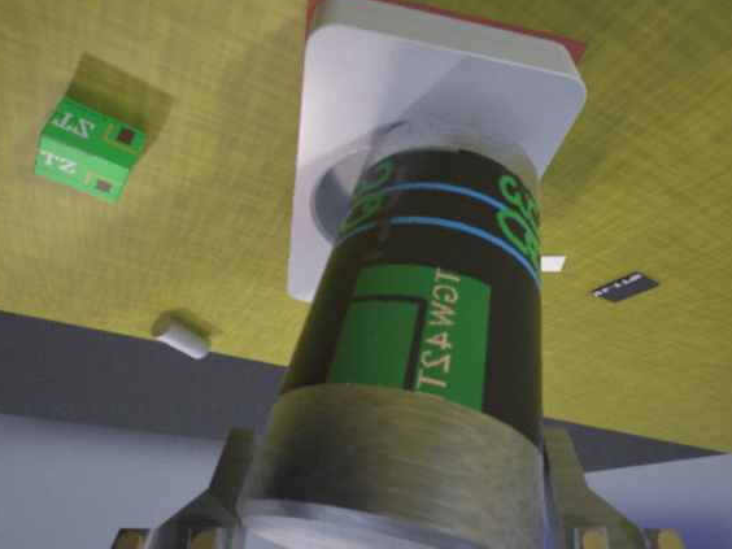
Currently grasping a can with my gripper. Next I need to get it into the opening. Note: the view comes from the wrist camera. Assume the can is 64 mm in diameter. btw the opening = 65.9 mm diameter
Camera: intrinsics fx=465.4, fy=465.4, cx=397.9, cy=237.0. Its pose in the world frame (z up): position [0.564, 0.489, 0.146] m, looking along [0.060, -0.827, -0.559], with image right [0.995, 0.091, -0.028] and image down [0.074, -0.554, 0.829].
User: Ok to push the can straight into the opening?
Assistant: No. Swing the can's back end 10.9 degrees right, pivoting on its leading end. Move the can 20.5 mm left and 18.3 mm away from the camera. Then slide it straight in.
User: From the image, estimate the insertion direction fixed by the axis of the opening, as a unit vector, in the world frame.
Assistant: [-0.02, -0.13, -0.99]
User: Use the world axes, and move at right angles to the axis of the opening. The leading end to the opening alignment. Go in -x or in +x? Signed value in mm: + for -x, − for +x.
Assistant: 17.2
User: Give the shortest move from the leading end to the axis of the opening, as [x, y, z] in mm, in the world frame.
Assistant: [-17.2, -21.1, 3.0]
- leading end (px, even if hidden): [448, 189]
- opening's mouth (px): [396, 212]
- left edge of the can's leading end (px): [369, 182]
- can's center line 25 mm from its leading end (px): [439, 239]
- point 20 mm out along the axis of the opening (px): [396, 250]
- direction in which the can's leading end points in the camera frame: [0.19, -0.74, 0.65]
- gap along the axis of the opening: 7.0 mm
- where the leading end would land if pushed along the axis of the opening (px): [447, 176]
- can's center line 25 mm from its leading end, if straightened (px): [453, 240]
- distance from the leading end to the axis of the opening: 27.4 mm
